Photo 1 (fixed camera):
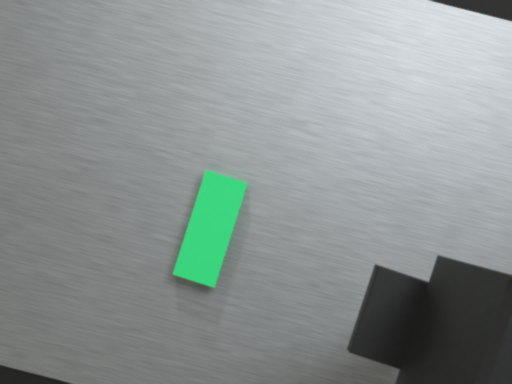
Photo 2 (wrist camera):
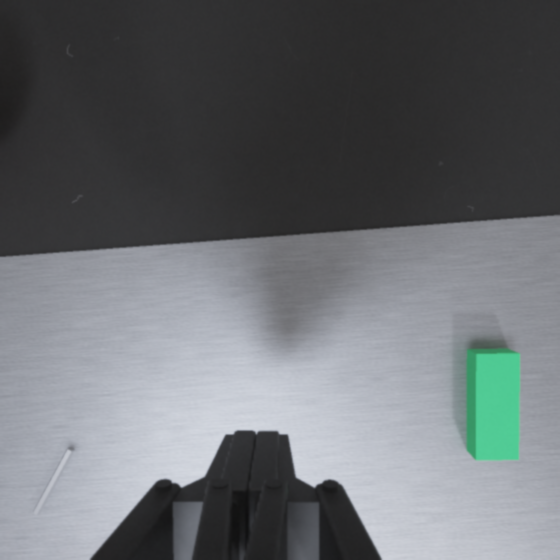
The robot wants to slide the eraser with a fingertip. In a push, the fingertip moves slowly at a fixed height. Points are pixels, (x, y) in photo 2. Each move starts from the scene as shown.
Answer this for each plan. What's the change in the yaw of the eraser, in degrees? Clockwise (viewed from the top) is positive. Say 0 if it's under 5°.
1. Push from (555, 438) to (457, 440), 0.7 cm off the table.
64
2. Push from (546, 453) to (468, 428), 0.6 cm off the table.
62
